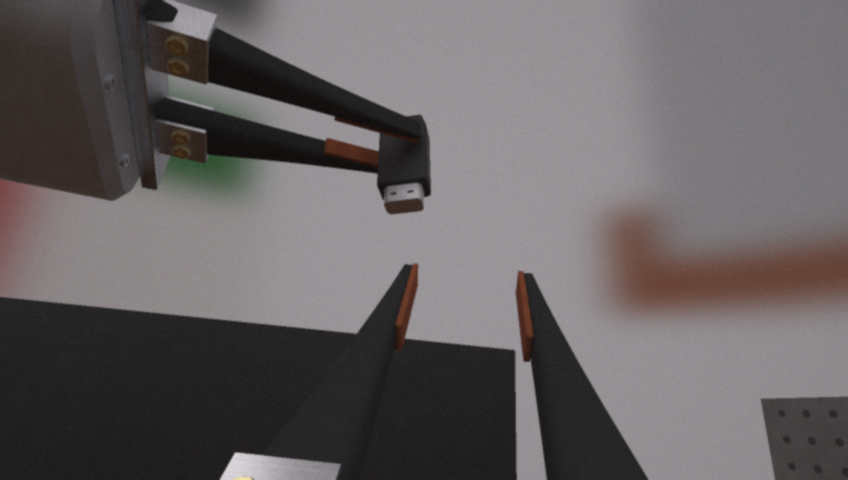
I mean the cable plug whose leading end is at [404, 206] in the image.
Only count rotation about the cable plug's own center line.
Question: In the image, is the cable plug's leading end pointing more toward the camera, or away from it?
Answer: Toward
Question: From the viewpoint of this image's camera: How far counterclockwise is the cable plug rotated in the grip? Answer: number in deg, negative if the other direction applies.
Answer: 31
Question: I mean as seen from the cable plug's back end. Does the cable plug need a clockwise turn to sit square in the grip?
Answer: No
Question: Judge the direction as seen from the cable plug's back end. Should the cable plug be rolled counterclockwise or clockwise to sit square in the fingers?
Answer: Counterclockwise
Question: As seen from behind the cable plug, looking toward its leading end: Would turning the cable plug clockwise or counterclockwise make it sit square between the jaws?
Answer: Counterclockwise
